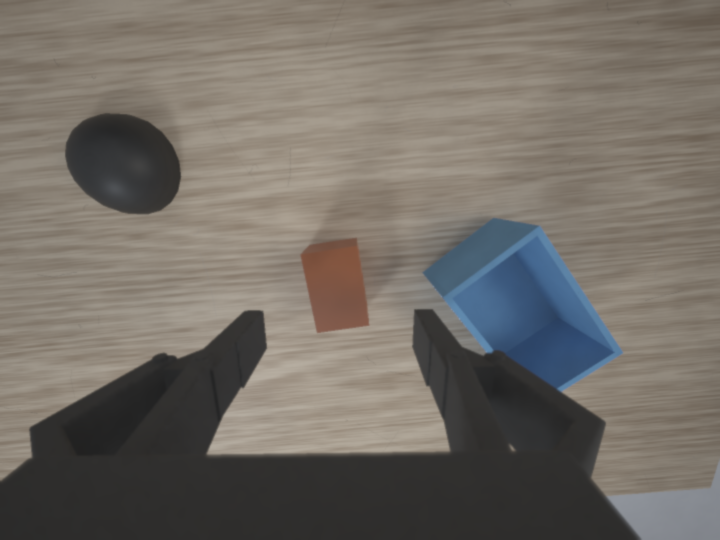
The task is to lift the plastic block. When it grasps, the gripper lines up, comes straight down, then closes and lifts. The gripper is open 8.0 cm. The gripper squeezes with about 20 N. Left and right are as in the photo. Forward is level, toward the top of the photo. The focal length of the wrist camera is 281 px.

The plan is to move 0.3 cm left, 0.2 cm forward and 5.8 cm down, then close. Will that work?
Yes.

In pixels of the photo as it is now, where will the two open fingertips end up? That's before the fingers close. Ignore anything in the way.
[286, 290] and [394, 289]

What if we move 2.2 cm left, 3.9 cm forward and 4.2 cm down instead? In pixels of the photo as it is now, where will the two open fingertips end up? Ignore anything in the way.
[245, 244] and [369, 244]

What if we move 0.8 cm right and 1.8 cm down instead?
[288, 315] and [420, 314]
